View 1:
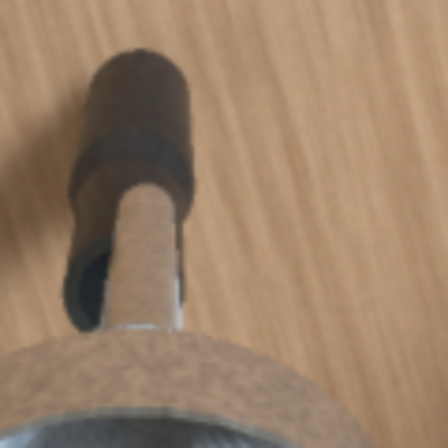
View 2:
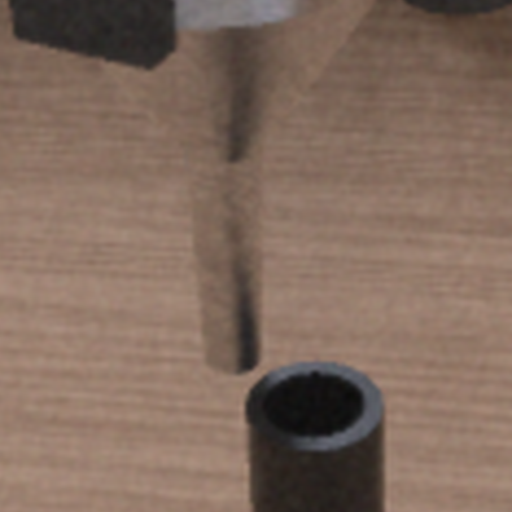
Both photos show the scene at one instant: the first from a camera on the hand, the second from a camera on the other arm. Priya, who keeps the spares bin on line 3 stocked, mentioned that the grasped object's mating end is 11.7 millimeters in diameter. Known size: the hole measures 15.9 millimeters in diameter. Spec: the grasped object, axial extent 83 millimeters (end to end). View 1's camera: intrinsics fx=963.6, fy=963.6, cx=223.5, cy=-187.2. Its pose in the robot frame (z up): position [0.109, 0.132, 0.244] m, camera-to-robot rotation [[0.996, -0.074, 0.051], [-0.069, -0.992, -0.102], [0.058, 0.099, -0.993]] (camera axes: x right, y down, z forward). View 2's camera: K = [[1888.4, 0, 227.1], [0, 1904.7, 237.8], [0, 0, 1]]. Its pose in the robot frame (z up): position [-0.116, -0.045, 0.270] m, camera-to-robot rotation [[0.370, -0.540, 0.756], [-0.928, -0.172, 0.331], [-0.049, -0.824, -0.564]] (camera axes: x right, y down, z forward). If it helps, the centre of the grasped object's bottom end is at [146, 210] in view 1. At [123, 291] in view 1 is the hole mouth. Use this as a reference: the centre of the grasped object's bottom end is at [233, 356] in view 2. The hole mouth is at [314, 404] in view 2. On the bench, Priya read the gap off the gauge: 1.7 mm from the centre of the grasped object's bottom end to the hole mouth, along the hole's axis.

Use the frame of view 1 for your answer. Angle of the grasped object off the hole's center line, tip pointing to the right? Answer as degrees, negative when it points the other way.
0

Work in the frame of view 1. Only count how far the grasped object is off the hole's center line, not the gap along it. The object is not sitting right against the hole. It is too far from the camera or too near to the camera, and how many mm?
Too near to the camera, by 16 mm.
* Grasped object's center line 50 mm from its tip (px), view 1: [136, 427]
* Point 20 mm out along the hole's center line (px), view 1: [118, 369]
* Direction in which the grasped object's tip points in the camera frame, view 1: [-0.06, -0.11, 0.99]
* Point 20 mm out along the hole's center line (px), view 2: [311, 298]
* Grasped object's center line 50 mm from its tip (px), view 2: [219, 77]
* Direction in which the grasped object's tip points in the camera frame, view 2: [0.04, 0.82, 0.57]
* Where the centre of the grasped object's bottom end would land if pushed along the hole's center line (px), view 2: [234, 365]
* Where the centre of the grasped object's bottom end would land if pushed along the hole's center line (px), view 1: [146, 205]
